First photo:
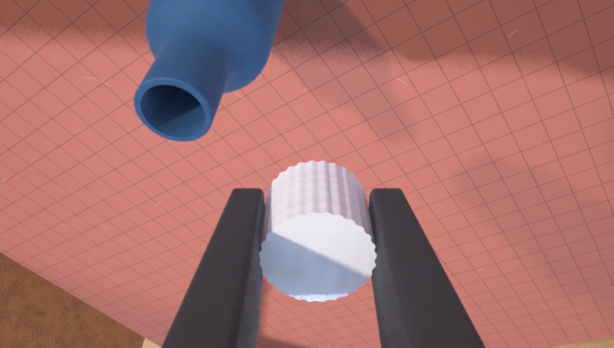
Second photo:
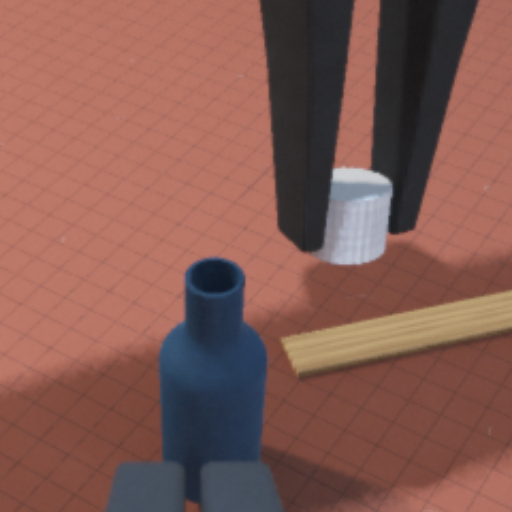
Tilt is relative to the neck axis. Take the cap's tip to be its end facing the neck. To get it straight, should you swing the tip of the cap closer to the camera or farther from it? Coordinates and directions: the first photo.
closer
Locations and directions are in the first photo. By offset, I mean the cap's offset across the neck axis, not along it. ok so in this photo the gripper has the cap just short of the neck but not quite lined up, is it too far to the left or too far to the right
too far to the right
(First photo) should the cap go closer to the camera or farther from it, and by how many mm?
closer to the camera, 5 mm
